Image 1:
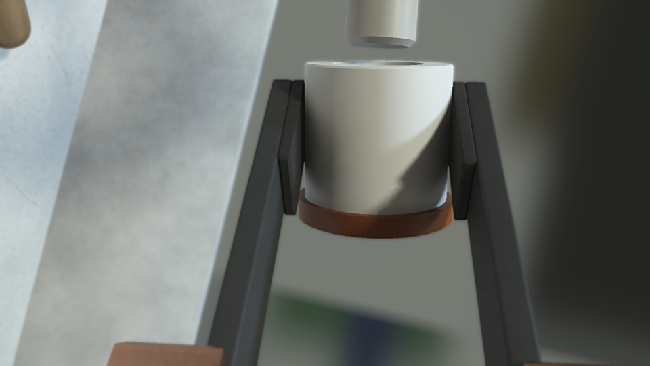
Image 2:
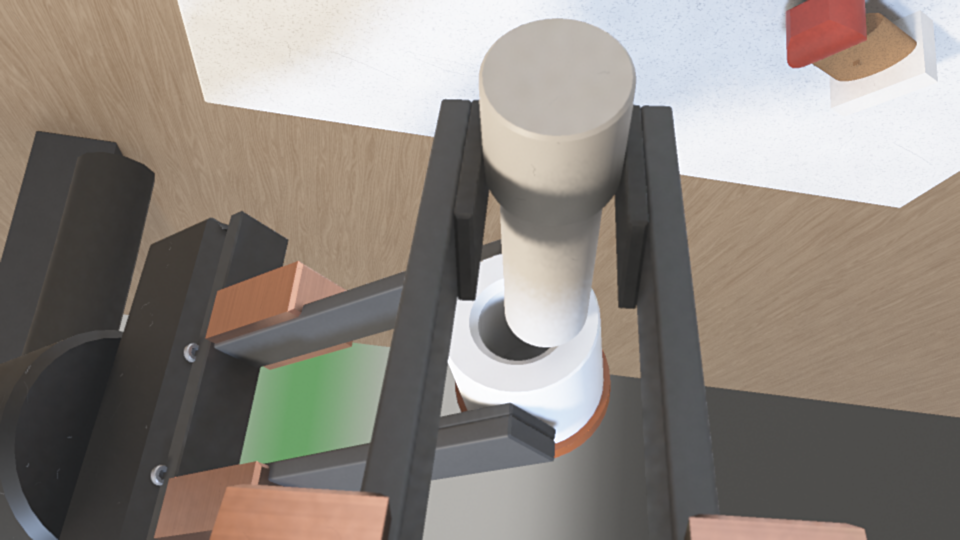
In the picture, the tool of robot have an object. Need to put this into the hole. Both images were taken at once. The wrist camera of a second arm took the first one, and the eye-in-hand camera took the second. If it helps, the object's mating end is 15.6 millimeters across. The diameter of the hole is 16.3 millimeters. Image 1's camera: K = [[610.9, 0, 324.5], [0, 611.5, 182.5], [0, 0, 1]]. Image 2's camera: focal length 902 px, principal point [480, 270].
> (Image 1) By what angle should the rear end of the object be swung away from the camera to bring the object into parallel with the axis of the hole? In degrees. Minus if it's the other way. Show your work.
If it were straight, the object would be seen about 89° from end-on
It's seen about 94° from end-on
Its rear end leans 94 - 89 = 5° away from the camera, so its tip points towards the camera
Final answer: -5
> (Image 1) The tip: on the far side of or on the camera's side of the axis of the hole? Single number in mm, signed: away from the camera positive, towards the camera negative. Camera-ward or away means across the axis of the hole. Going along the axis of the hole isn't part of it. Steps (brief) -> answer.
Image 1: tip at [379, 46], hole at [378, 63]
Image 2: tip at [546, 311], hole at [518, 319]
Let g be the gap along the axis, d the offset away from image 1's camera, and s the offset to the right in image 1
s ≈ 0.2 mm
In image 1 it looks 3.7 mm out along the axis: 1.0 g + 0.04 d = 3.7
In image 2 it looks 5.4 mm across the axis (right is positive): 0.97 d - 0.25 s = 5.4
Solving: g = 3.5 mm, d = 5.6 mm
Final answer: 5.6
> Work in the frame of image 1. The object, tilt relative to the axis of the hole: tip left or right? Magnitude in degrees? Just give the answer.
Left, 2 degrees
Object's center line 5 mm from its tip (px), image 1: [381, 22]
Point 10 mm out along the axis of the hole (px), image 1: [379, 14]
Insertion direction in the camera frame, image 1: [-0.01, 0.97, 0.24]
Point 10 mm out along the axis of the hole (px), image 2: [513, 294]
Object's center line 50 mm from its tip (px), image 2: [553, 160]
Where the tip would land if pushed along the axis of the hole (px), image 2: [547, 320]
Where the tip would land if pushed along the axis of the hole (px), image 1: [379, 62]
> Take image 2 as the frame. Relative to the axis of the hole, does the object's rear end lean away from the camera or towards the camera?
Towards
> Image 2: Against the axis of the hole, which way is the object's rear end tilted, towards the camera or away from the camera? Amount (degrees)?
Towards, 4 degrees
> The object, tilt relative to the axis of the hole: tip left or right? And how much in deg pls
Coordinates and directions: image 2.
Left, 5 degrees
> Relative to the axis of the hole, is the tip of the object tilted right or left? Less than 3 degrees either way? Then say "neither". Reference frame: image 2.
Left
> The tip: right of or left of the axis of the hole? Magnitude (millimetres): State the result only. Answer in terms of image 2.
Right, 5.4 mm
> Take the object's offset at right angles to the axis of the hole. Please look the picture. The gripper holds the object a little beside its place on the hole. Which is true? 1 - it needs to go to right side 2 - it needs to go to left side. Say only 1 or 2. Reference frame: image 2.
2
